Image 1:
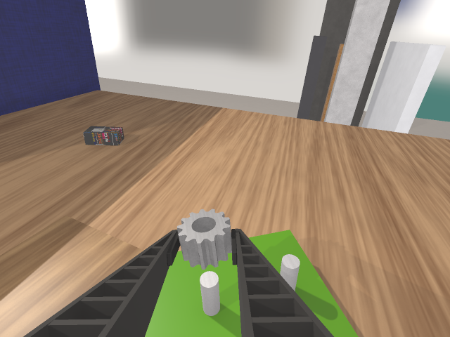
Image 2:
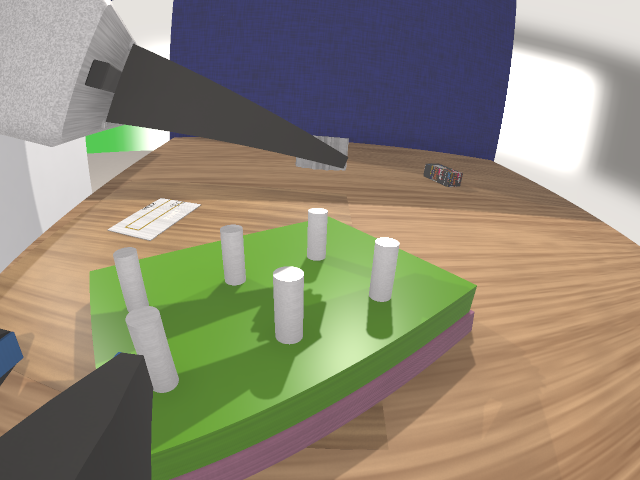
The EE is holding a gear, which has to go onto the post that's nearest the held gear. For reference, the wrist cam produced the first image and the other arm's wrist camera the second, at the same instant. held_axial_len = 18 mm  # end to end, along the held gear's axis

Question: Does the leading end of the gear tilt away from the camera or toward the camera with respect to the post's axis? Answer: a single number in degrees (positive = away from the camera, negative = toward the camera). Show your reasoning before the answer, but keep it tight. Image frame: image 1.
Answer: If it were straight, the gear would be seen about 42° from end-on
It's seen about 47° from end-on
Its rear end leans 47 - 42 = 5° away from the camera, so its leading end points toward the camera
=> -5
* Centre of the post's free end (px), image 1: (209, 279)
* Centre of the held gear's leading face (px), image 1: (207, 249)
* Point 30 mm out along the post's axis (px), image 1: (206, 244)
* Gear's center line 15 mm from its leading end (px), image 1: (204, 228)
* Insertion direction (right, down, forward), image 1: [0.03, 0.86, 0.50]
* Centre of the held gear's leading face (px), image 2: (320, 167)
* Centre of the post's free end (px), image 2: (317, 210)
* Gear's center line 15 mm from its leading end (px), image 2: (322, 141)
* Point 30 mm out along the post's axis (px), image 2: (319, 160)
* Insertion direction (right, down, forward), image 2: [-0.03, 0.92, 0.38]
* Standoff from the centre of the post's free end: 25.8 mm
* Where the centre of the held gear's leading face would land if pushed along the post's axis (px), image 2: (319, 211)
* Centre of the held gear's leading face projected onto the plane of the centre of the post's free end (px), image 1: (210, 278)
